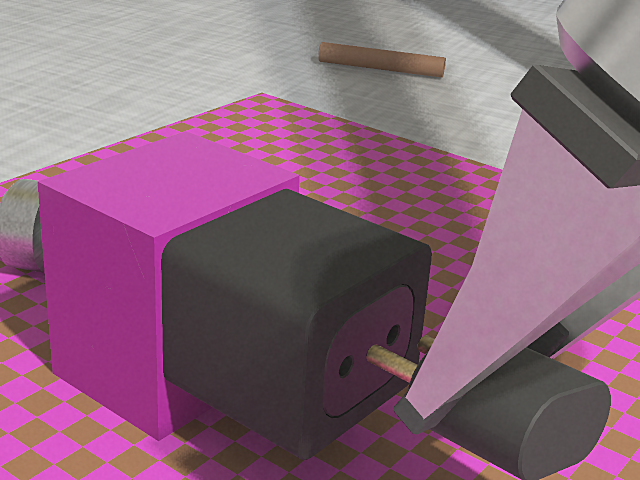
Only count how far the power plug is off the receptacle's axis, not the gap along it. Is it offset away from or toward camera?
Toward
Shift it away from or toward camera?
Away
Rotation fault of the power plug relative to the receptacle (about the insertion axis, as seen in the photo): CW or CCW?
CW
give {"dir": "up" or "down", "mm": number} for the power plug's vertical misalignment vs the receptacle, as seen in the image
{"dir": "up", "mm": 3.4}
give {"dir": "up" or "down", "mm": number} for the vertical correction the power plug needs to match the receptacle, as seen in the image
{"dir": "down", "mm": 3.4}
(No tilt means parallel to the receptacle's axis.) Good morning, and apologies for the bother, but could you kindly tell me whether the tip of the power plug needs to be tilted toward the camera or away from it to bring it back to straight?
Toward
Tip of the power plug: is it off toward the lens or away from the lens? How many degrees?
Away from the lens, 7°
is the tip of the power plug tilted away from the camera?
yes
